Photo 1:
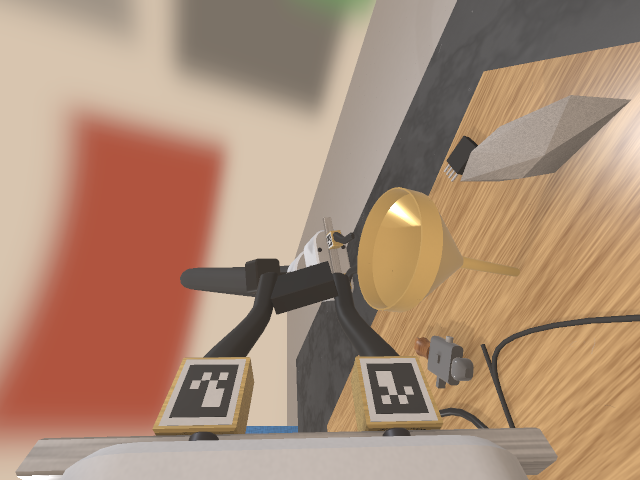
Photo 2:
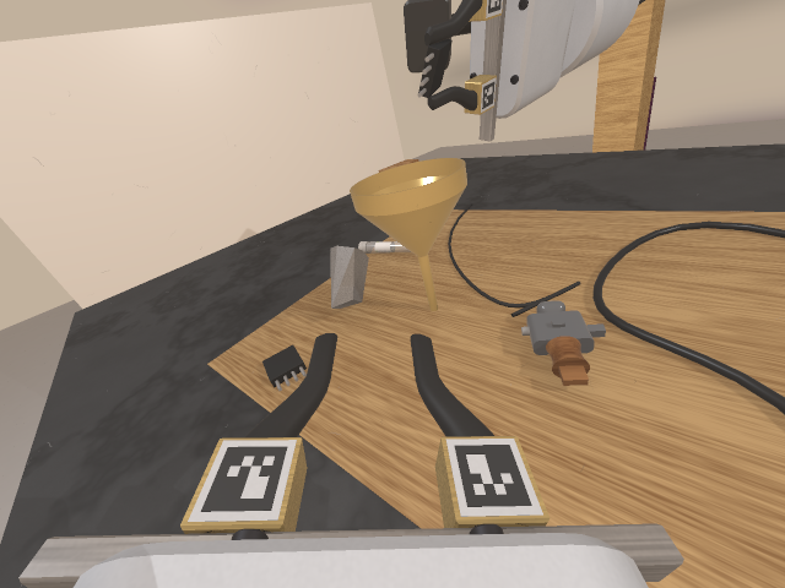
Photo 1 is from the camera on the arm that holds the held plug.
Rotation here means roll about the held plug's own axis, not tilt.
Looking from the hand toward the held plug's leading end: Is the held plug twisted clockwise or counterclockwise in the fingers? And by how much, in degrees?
18.3 degrees counterclockwise
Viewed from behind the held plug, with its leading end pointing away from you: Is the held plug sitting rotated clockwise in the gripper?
no
